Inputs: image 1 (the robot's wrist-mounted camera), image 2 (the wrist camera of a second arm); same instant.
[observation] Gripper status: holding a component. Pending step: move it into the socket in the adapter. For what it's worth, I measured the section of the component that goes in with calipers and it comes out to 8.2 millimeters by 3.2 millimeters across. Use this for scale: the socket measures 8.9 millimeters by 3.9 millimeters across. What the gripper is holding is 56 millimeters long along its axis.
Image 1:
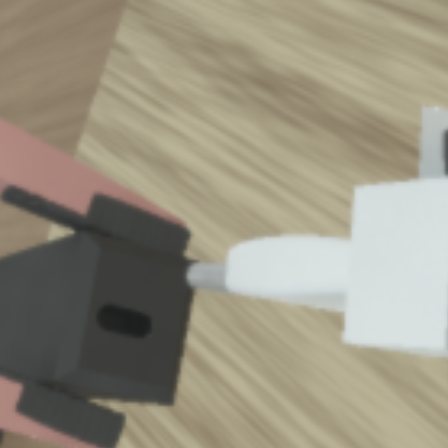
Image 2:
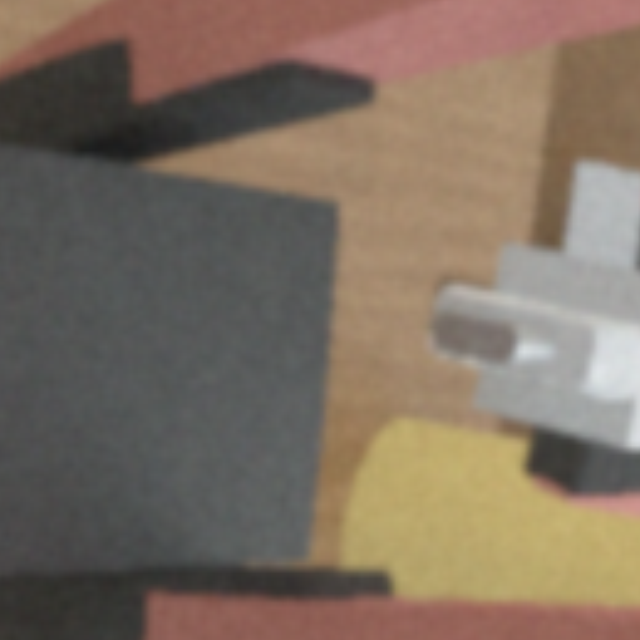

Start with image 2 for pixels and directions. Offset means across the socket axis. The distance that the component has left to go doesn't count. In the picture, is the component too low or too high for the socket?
It's too high in the picture.
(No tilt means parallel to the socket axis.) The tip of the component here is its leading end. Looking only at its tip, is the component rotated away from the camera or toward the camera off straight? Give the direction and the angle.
Toward the camera, 16°
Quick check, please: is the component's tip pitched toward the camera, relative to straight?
Yes
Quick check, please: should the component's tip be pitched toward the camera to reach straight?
No
